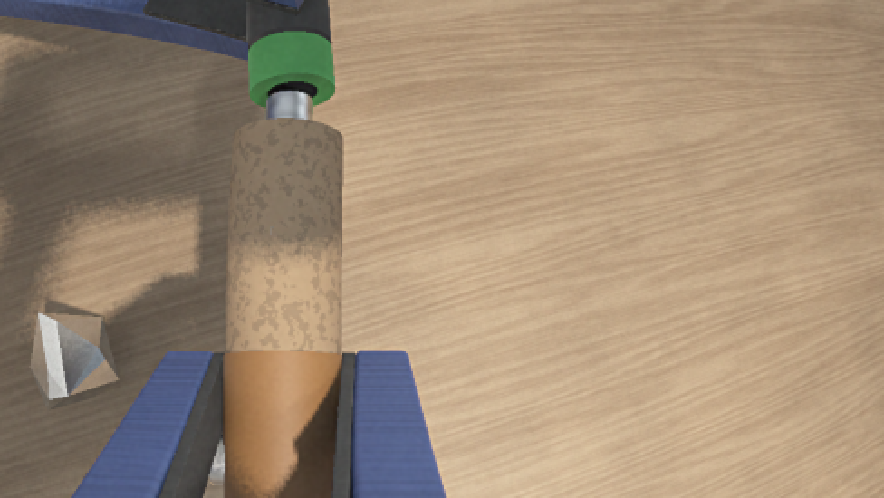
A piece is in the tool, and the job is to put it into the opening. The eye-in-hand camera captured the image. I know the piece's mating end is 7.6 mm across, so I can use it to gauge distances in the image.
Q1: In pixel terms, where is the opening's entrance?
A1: [292, 92]
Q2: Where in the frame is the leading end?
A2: [289, 100]
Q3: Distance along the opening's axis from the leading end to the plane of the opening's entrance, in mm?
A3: 3.4 mm
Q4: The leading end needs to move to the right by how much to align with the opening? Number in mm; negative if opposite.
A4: 0.5
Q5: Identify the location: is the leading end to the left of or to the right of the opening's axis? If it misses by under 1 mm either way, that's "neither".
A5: neither
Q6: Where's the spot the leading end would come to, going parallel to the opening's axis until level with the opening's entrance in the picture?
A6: [288, 82]
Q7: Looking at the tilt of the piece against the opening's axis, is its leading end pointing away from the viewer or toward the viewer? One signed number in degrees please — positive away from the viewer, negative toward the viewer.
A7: 0
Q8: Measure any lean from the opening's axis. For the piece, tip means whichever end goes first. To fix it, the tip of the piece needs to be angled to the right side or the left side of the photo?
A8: It needs to be angled to the left side.
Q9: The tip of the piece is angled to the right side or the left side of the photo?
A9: It is angled to the right side.
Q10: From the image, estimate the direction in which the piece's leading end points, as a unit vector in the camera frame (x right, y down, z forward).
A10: [0.00, -1.00, 0.02]
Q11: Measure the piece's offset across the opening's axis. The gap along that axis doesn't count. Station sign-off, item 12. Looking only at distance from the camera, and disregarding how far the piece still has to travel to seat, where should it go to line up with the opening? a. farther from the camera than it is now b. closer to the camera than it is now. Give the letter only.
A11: a
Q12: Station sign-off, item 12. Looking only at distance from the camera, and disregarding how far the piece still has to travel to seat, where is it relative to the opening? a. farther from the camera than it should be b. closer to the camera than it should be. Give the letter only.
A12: b
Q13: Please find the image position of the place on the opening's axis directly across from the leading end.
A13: [293, 110]
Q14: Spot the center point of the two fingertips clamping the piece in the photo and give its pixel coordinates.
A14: [285, 376]
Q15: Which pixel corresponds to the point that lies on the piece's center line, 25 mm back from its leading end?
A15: [284, 249]
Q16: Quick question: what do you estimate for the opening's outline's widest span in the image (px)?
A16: 51
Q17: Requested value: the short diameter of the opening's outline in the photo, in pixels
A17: 22
